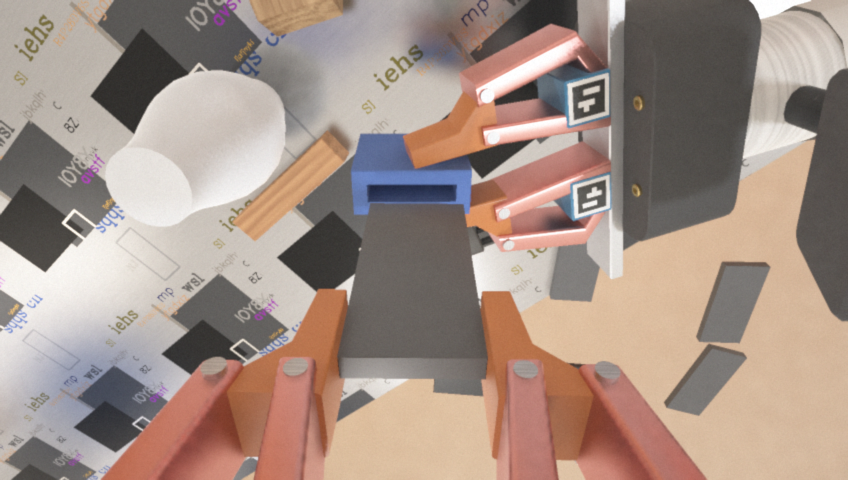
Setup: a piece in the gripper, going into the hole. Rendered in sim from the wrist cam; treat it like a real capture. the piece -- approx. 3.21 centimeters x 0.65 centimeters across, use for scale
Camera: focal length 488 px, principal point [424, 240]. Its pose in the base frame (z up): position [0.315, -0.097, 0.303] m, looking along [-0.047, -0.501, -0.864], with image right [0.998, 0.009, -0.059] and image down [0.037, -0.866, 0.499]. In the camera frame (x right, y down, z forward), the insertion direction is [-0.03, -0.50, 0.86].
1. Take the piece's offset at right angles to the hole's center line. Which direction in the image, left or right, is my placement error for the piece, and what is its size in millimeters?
Right, 1.5 mm
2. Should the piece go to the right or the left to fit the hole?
It should go to the left.
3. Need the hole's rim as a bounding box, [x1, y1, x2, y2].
[366, 184, 456, 202]
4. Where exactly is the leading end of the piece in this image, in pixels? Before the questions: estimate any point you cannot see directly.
[416, 211]
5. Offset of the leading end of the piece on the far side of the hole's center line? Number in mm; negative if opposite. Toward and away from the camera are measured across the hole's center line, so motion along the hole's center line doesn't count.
2.2
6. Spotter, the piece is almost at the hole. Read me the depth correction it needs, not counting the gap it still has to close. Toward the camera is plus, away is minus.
+2.2 mm
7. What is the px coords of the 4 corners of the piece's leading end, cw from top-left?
[370, 202], [463, 203], [462, 220], [371, 219]
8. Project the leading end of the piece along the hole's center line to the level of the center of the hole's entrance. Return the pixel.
[416, 198]
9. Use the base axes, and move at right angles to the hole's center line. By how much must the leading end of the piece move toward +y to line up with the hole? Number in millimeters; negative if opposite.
2.1
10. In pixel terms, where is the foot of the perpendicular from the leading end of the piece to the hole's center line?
[412, 206]
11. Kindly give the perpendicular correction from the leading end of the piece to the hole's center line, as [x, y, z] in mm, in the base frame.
[-1.6, 2.1, 0.2]
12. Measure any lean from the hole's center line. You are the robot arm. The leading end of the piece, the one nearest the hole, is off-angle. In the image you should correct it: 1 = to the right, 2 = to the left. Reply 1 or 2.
2
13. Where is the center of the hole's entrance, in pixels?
[411, 193]
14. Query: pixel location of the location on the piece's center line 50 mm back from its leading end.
[414, 299]
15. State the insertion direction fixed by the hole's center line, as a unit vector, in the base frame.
[-0.09, 0.00, -1.00]
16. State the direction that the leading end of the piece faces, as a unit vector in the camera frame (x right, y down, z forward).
[0.00, -0.50, 0.86]
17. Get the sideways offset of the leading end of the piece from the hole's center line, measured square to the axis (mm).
2.7 mm
